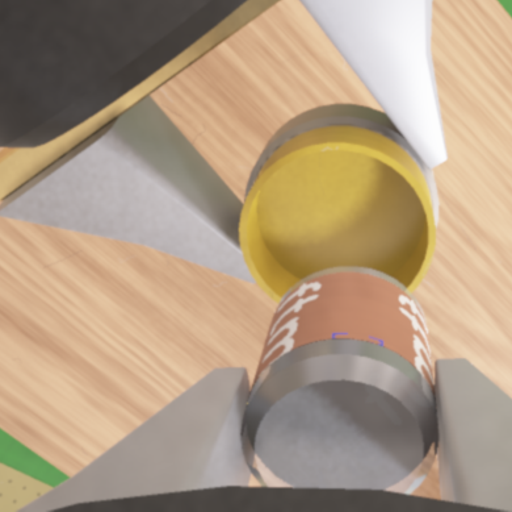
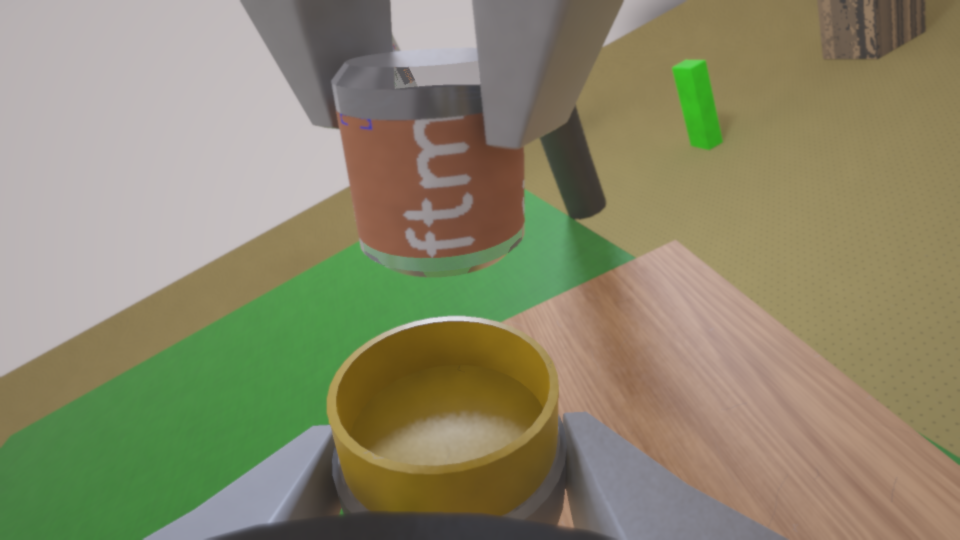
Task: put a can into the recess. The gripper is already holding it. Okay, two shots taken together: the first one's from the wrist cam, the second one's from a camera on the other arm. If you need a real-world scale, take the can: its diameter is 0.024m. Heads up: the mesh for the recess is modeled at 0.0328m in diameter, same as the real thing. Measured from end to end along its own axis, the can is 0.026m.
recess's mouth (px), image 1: [338, 236]
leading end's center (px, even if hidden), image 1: [349, 329]
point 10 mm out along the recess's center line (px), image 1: [334, 262]
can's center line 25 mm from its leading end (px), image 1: [340, 445]
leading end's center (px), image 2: [443, 244]
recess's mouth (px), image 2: [443, 379]
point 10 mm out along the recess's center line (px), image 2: [437, 326]
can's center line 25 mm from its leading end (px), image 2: [427, 65]
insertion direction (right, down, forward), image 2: [0.05, 0.88, 0.47]
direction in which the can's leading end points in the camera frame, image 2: [0.05, 0.88, 0.48]
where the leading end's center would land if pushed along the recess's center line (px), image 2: [454, 351]
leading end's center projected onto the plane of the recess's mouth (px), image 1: [354, 270]
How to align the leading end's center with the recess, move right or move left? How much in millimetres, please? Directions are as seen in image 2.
left, 2.1 mm
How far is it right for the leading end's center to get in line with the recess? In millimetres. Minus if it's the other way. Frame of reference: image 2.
-2.1
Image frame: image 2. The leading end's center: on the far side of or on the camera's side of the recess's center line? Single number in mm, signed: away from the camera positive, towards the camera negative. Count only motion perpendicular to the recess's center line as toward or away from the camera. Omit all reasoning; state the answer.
6.9
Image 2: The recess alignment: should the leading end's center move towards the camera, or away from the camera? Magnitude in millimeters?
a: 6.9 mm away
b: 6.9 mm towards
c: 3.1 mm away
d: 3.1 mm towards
b
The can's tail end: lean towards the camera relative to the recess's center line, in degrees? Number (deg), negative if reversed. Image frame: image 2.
0.1
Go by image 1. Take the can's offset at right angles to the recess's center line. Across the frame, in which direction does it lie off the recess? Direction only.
right
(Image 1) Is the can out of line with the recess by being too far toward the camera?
No
